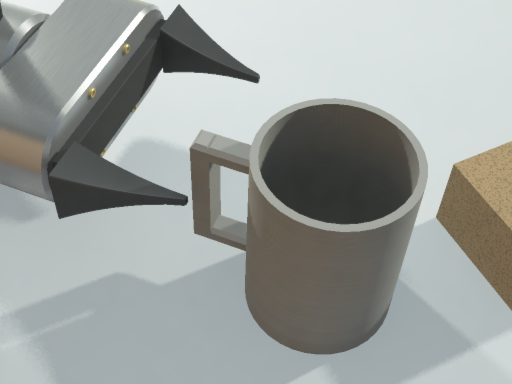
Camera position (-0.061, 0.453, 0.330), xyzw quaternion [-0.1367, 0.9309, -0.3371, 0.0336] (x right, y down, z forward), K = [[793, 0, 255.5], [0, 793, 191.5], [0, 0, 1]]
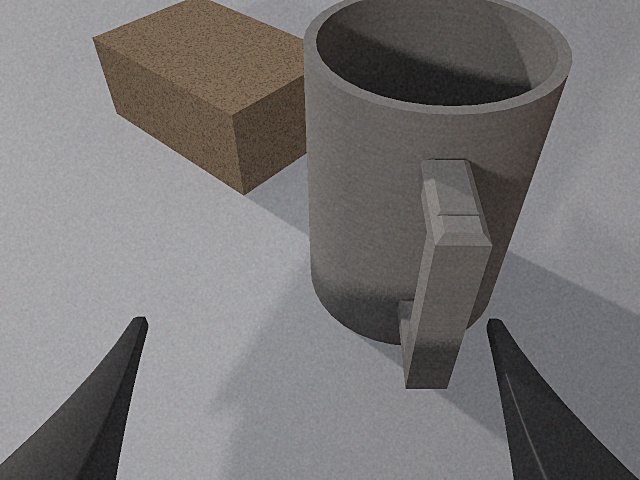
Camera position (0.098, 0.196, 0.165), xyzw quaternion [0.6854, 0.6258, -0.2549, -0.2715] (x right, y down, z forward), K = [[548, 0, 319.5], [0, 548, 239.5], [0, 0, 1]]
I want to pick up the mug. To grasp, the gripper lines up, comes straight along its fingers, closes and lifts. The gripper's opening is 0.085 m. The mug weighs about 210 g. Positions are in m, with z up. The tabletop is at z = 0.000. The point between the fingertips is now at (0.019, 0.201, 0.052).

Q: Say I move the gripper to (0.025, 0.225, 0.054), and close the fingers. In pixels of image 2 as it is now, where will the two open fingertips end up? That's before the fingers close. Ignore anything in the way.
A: (242, 330) and (594, 332)

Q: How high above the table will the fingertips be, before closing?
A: 0.054 m

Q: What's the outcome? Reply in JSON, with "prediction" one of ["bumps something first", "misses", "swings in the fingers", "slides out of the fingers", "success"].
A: {"prediction": "misses"}

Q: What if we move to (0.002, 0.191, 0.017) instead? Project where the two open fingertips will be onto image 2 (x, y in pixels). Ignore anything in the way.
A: (148, 347) and (417, 348)

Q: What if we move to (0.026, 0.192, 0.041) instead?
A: (117, 370) and (451, 373)
